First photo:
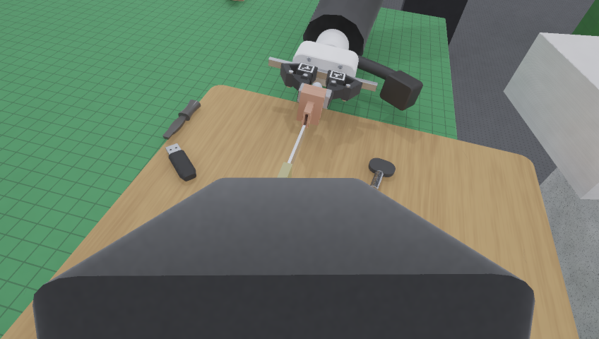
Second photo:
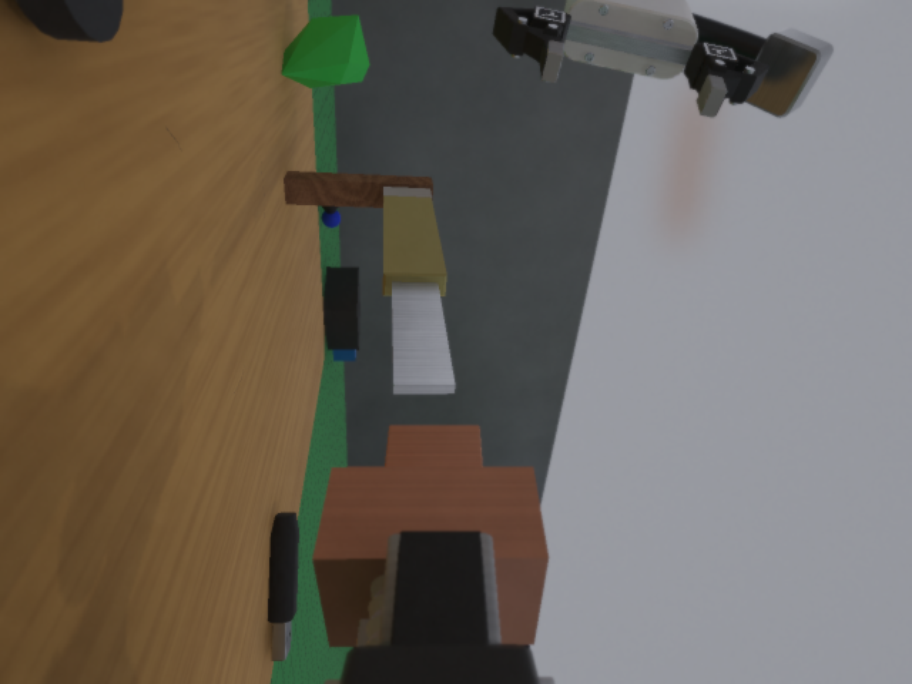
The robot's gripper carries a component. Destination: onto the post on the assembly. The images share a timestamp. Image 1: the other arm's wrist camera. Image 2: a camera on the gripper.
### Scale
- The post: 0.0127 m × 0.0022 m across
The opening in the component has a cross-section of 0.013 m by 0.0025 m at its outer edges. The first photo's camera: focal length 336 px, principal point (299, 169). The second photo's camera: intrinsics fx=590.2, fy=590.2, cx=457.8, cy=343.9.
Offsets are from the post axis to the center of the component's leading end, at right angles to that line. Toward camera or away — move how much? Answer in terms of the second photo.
1.8 mm toward the camera.
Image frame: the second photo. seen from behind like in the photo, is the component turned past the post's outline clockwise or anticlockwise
anticlockwise
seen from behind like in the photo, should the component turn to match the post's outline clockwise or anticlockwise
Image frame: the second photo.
clockwise
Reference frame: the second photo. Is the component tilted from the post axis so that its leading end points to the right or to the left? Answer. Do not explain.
Right
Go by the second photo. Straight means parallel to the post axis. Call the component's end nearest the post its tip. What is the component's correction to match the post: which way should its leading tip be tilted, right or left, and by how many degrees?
Left, 4.8 degrees
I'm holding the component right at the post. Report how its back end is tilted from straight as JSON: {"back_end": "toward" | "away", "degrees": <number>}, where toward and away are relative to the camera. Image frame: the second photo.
{"back_end": "away", "degrees": 2.0}
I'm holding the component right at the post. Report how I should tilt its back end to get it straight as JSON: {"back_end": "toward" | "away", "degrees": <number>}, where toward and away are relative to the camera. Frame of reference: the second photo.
{"back_end": "toward", "degrees": 2.0}
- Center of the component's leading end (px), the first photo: (305, 120)
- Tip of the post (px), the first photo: (303, 130)
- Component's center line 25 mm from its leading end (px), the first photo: (311, 105)
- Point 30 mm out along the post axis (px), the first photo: (312, 110)
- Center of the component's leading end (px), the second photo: (434, 436)
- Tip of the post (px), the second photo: (424, 389)
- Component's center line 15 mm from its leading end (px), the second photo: (433, 498)
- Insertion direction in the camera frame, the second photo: [-0.10, -0.53, 0.84]
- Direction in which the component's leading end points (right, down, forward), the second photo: [-0.02, -0.56, 0.83]
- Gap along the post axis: 0.0130 m
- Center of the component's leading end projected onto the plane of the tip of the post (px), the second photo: (430, 395)
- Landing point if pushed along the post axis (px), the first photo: (301, 129)
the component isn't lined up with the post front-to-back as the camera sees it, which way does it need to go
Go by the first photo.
back, away from the camera
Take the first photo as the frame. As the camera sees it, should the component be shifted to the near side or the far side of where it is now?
the far side
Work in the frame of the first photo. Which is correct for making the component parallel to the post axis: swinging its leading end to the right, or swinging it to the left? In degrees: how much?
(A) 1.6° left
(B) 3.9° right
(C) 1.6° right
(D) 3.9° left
A
